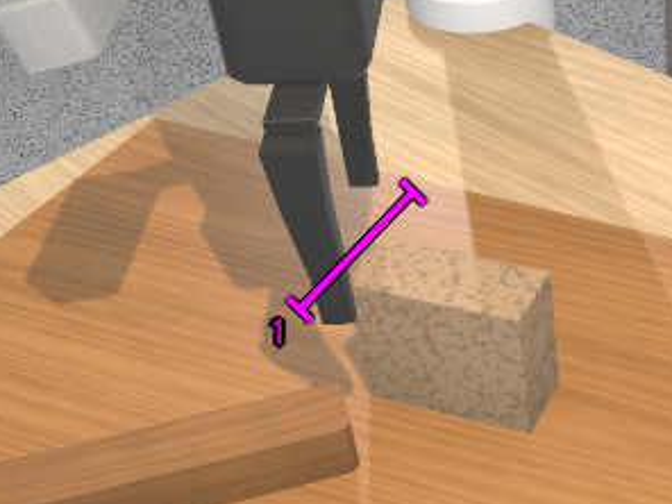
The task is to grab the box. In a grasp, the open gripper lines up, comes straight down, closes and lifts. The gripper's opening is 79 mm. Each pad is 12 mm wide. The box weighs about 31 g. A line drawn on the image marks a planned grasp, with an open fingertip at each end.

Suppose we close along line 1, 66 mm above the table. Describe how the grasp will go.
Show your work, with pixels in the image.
Open fingertips: (299, 309) and (413, 191)
Way in: clear.
Between the pads: nothing. They close 8 mm short of it.
Answer: The fingers miss it, and close on air.
